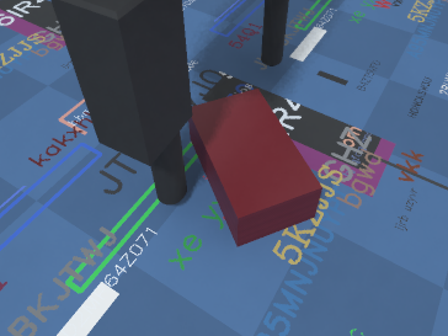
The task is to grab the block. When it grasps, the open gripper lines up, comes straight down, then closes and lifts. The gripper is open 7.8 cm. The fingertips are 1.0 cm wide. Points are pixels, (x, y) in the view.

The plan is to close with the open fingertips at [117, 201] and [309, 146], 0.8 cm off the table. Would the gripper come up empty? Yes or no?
No
